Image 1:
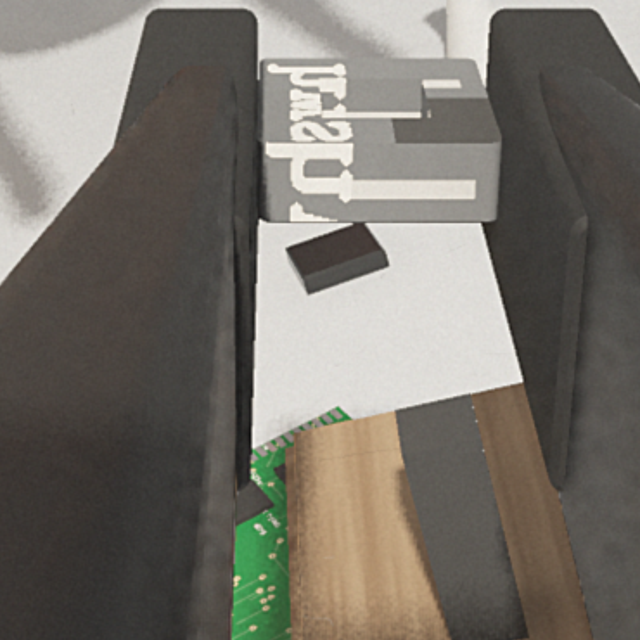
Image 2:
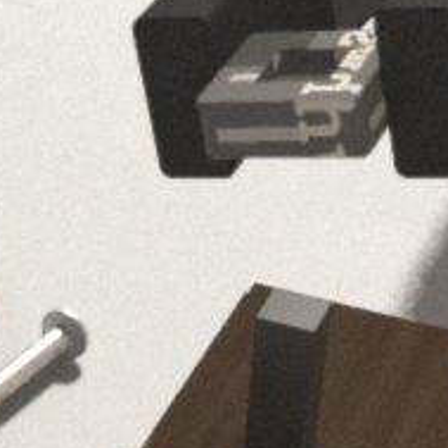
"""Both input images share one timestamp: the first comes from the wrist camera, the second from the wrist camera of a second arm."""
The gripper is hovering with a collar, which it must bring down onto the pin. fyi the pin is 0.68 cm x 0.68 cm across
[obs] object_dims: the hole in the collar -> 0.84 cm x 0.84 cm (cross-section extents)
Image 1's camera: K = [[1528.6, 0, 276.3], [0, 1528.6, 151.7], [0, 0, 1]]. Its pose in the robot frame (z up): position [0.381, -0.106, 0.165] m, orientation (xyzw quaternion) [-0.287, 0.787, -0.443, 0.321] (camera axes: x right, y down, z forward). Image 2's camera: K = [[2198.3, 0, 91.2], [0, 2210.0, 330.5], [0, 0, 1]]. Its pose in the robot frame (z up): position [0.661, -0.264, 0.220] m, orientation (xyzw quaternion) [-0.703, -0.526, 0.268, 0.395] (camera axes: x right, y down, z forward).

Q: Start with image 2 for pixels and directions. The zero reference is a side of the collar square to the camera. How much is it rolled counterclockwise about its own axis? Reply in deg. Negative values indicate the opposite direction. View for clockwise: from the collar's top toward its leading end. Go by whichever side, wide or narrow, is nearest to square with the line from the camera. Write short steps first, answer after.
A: Across its leading end, its midline runs from (234, 123) to (394, 121)
Square to the camera, that would run from (229, 137) to (397, 107)
So it's rolled about 22° clockwise
So: -22
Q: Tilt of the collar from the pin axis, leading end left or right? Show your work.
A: Leading end at (313, 122)
10 mm back along its center line: (298, 35)
If it were straight, that would be at (322, 36)
The difference has a component of 23.4 px left
At about 9.59 px/mm, that's 23.4 / 9.59 = 2.4 mm
Its top leans asin(2.4 / 10) = 14° that way, so its leading end points right
So: Right
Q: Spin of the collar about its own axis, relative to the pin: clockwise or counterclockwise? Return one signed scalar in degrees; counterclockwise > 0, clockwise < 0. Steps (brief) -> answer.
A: Across its leading end, its midline runs from (234, 123) to (394, 121)
Matched to the pin, that would run from (234, 124) to (394, 120)
So it's rolled about 1° clockwise
So: -1
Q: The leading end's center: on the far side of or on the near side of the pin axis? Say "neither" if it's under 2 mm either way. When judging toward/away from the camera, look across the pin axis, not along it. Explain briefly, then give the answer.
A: Image 2: leading end at (313, 122), pin at (294, 309)
Image 1: leading end at (371, 174), pin at (436, 423)
Let g be the gap along the axis, d the offset away from image 2's camera, and s the offset to the right in image 2
s ≈ -0.1 mm
In image 2 it looks 20.0 mm out along the axis: 0.85 g + 0.53 d = 20.0
In image 1 it looks 20.3 mm out along the axis: 0.82 g - 0.56 d - 0.12 s = 20.3
Solving: g = 24.1 mm, d = -0.9 mm
So: neither
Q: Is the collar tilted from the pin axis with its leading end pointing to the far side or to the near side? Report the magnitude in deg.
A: Near side, 3 degrees
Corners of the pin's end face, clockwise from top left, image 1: (394, 409), (470, 392), (480, 437), (401, 455)
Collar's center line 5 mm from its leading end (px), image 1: (372, 117)
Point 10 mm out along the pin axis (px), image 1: (411, 326)
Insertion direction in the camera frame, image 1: [0.25, 0.88, 0.40]
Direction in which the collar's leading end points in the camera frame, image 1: [0.00, 0.92, 0.40]
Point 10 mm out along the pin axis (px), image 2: (302, 232)
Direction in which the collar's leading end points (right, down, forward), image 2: [0.20, 0.87, 0.46]
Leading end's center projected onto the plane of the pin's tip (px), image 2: (292, 313)
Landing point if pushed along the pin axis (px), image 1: (433, 417)
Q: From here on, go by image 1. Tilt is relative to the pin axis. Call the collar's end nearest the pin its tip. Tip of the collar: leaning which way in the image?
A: Left
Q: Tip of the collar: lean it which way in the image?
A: Right
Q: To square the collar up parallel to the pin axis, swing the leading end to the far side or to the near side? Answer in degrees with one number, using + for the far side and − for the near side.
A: 0
